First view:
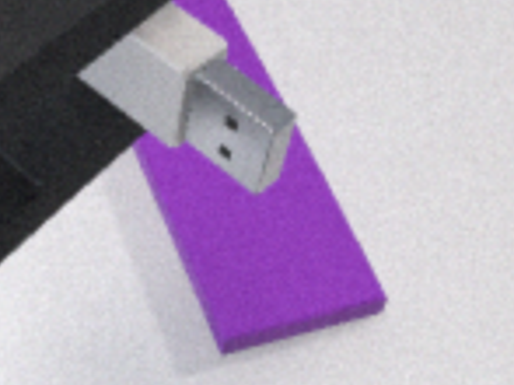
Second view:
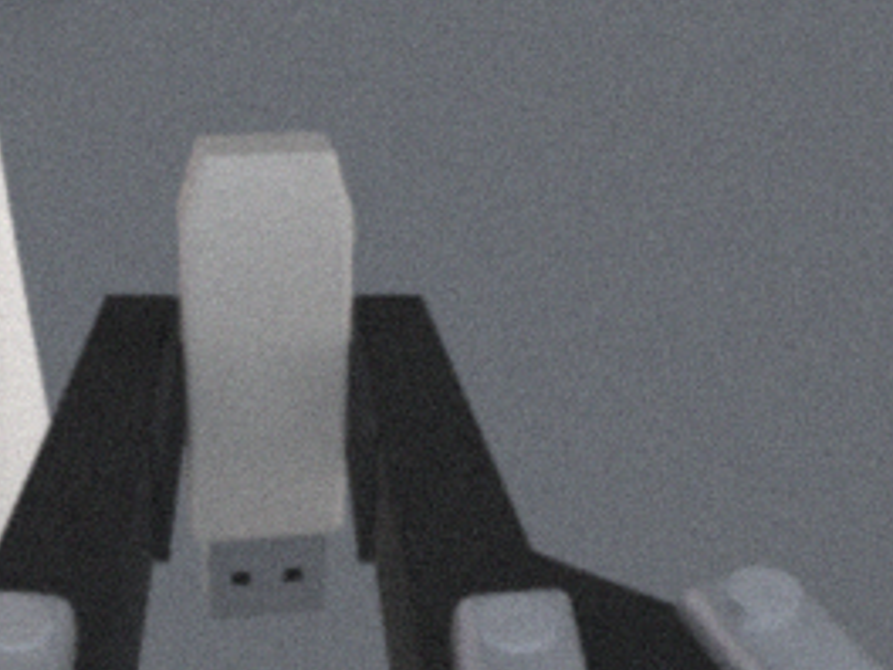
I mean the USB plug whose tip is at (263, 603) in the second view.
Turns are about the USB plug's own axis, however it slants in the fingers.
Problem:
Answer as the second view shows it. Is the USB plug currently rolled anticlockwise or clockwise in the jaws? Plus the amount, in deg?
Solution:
anticlockwise, 7.4 degrees

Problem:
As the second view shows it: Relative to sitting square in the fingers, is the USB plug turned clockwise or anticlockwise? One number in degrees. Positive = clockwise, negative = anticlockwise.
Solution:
-7.4

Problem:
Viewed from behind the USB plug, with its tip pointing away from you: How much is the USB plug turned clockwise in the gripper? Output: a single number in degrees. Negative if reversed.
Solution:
-7.4
